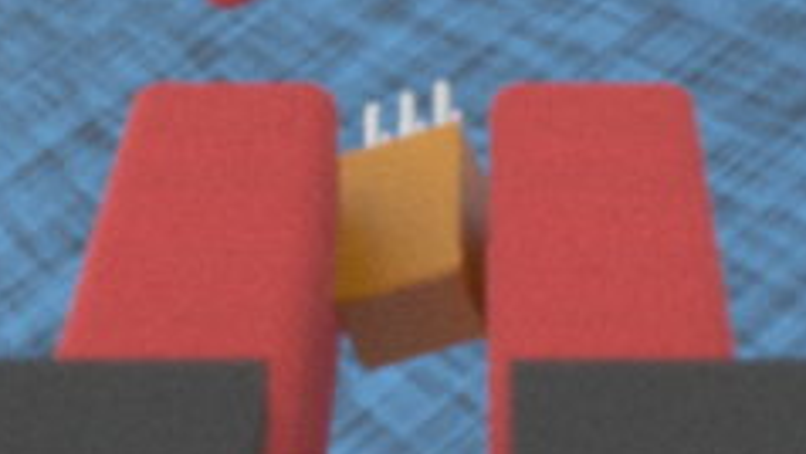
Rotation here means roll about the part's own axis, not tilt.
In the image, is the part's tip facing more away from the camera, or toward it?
Away

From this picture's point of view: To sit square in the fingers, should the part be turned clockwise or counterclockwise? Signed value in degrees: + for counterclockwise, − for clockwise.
-20

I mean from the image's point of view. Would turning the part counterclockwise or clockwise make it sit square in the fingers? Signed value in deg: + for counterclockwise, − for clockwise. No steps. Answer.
-20

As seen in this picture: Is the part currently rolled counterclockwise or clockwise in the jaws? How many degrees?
Counterclockwise, 20 degrees
